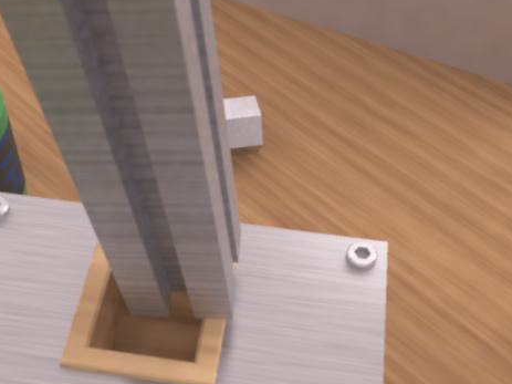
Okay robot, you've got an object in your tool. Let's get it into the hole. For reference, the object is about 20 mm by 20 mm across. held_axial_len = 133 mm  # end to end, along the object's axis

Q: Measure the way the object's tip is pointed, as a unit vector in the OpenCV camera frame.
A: [0.12, 0.47, 0.87]
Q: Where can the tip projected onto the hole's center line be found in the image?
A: x=150, y=298
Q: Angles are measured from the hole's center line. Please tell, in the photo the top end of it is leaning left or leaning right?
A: left
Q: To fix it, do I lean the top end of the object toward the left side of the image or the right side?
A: Right side
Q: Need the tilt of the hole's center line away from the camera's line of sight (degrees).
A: 34 deg
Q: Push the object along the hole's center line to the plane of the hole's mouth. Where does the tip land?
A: x=187, y=284
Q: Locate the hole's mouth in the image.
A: x=151, y=309
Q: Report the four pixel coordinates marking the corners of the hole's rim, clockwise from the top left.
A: x=112, y=261, x=211, y=274, x=194, y=361, x=88, y=345
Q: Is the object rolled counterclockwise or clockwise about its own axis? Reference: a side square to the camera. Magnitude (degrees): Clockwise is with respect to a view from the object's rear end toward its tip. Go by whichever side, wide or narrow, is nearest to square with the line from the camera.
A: Clockwise, 19 deg
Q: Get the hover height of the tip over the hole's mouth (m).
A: 0.0038 m
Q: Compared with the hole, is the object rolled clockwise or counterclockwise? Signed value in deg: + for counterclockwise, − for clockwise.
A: 3
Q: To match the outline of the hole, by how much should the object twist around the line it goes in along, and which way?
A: Clockwise, 3°.
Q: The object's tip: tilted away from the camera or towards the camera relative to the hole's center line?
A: Away
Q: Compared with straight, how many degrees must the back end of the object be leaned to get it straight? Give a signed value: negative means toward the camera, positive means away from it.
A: +5°
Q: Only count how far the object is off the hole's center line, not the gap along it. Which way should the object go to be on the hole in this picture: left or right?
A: left
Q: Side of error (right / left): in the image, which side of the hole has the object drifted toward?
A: Right
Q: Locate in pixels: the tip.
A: x=187, y=273
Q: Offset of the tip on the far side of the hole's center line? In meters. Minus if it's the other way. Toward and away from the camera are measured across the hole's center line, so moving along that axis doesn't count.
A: 0.0056
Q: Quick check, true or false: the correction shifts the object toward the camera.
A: True
